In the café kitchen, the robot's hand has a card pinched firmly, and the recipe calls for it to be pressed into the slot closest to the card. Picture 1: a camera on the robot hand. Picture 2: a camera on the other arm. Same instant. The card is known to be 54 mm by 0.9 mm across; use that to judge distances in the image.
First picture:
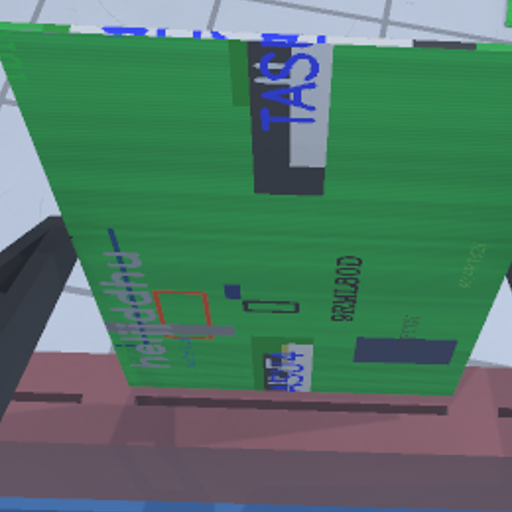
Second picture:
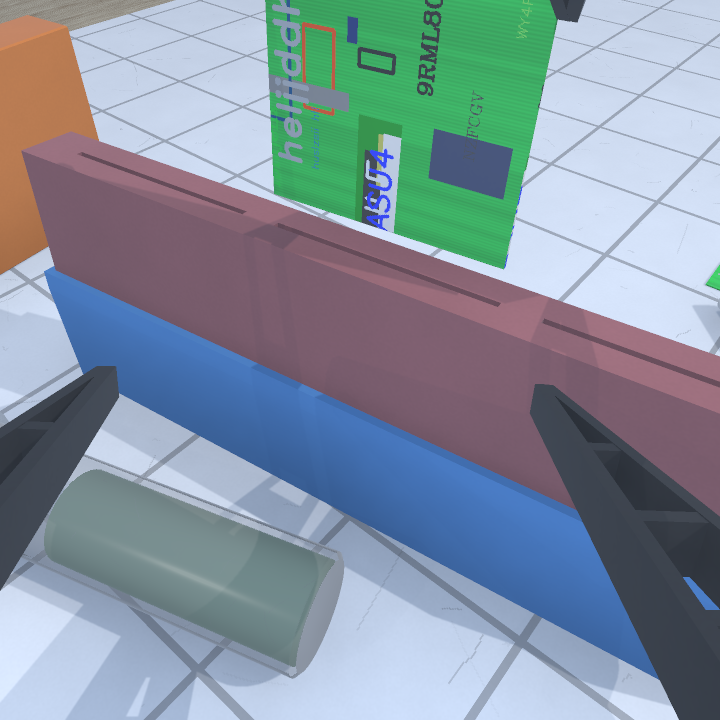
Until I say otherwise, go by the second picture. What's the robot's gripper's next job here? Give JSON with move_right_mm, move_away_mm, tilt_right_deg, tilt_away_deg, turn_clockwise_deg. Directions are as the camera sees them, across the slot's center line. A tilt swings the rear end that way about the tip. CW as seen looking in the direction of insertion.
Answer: {"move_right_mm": 0.2, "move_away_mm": -0.1, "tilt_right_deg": 1, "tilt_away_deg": 0, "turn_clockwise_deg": 0}
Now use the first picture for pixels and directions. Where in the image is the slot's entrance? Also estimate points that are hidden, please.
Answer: [292, 405]
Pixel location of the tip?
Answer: [292, 389]
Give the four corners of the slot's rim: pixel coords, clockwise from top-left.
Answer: [138, 395], [443, 405], [444, 415], [137, 405]
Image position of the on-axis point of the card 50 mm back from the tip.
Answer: [294, 240]
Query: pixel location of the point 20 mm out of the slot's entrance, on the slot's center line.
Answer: [294, 361]
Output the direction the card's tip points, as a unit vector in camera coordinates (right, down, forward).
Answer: [-0.05, 0.53, 0.85]
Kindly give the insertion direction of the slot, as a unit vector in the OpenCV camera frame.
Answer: [-0.06, 0.53, 0.85]
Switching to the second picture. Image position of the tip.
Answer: [381, 228]
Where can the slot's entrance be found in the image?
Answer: [379, 261]
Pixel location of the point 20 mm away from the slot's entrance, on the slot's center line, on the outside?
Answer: [386, 173]
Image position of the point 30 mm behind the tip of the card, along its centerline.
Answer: [391, 77]
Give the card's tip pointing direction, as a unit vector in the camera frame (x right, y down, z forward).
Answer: [-0.04, 0.76, 0.64]
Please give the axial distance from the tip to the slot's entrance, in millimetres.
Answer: 8 mm
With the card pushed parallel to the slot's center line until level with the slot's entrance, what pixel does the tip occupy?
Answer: [379, 261]
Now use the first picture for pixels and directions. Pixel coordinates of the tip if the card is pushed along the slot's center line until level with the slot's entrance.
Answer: [291, 405]
